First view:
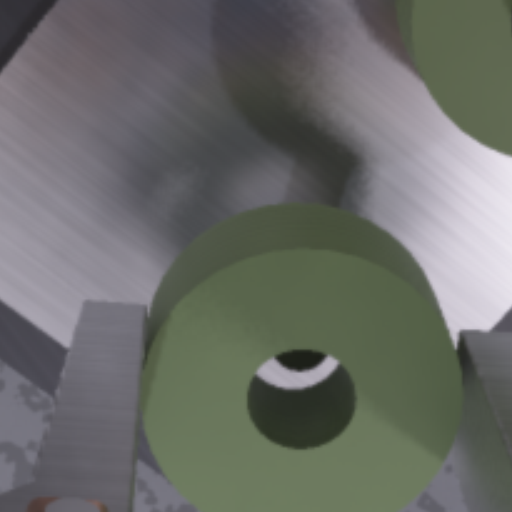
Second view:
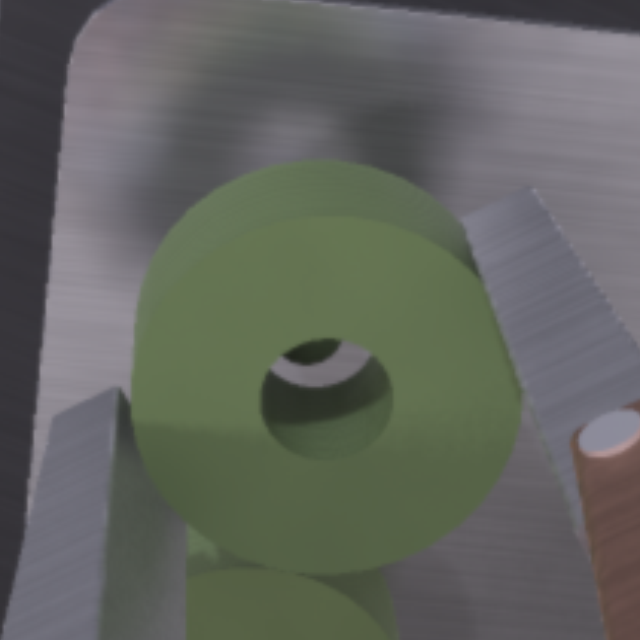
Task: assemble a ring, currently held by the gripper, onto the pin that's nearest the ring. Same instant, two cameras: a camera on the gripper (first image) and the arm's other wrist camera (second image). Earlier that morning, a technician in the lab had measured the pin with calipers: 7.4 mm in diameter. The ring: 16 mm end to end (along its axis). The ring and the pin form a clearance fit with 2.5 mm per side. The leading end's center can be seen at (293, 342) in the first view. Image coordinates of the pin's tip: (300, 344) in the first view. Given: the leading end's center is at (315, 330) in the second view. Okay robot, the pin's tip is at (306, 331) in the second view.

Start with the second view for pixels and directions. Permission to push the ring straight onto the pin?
Yes. It's lined up and straight, so guide it straight on.
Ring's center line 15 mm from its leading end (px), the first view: (301, 396)
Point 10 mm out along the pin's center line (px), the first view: (306, 379)
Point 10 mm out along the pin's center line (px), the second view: (312, 374)
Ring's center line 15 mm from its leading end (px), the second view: (326, 396)
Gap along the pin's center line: 0.2 mm
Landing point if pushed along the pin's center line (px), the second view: (315, 329)
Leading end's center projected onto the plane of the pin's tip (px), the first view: (293, 341)

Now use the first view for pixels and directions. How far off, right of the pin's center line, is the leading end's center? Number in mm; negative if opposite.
-0.8

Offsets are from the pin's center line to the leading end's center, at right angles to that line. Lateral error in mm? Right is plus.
-0.8 mm
